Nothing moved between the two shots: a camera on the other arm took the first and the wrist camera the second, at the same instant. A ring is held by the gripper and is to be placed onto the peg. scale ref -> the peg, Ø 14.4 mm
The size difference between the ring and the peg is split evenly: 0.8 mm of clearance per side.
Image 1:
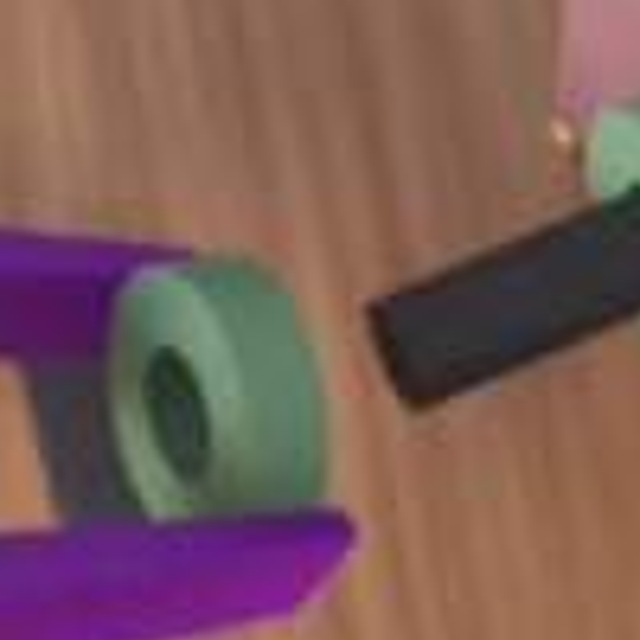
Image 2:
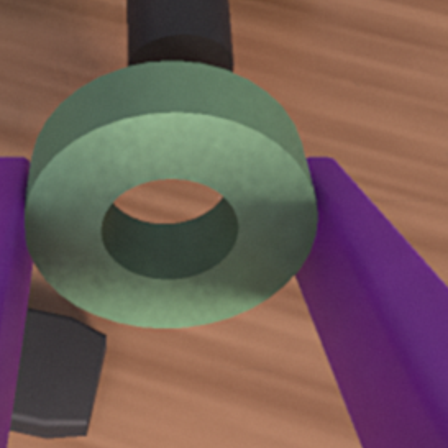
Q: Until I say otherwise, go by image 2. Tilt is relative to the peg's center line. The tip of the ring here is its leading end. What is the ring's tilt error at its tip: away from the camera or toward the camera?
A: The tip is off by 19° away from the camera.
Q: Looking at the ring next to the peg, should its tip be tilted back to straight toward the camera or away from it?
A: Its tip should be tilted back toward the camera.
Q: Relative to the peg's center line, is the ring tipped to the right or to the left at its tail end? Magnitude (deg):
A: right, 1 degree
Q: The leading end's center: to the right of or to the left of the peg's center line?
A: left
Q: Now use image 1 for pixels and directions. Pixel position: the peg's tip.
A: [393, 358]
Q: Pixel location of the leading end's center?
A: [254, 397]
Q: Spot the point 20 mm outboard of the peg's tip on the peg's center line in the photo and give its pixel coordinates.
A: [239, 424]
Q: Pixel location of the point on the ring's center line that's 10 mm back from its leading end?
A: [179, 413]
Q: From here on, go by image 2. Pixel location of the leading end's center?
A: [166, 176]
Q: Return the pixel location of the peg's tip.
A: [180, 69]
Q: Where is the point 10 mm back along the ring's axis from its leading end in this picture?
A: [169, 230]
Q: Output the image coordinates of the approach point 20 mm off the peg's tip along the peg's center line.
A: [186, 197]
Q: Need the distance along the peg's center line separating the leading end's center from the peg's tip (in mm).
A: 17 mm
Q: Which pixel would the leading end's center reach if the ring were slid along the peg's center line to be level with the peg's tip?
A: [163, 68]
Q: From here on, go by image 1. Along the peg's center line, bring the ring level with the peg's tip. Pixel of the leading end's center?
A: [384, 341]
